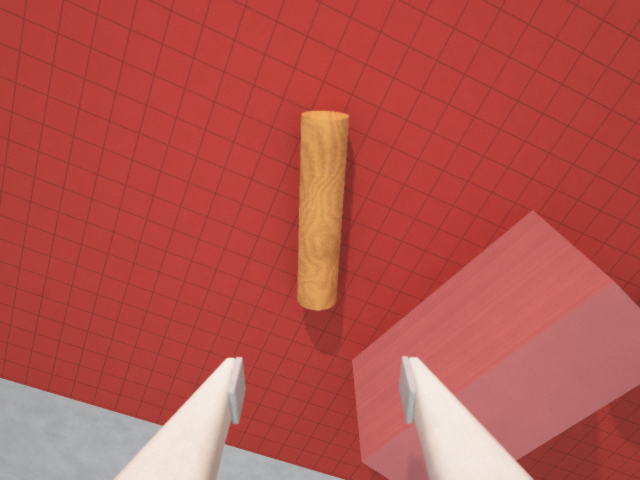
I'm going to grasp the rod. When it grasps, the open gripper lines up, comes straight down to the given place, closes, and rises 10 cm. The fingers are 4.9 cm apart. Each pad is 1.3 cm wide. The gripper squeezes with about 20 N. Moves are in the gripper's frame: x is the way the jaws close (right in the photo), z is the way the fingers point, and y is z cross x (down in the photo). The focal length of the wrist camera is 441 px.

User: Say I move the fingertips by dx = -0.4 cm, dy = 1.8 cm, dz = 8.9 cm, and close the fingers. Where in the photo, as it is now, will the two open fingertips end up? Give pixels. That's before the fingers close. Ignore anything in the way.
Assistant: [265, 276] and [361, 276]

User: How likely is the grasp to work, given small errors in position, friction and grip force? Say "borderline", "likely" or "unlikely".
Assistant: likely

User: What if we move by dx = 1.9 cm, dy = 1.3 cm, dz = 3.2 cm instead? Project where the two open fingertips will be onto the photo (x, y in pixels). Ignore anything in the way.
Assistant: [308, 341] and [433, 341]

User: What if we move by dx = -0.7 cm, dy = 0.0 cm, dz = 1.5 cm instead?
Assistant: [232, 341] and [374, 341]

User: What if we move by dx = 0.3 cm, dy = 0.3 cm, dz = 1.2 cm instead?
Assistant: [259, 355] and [402, 354]
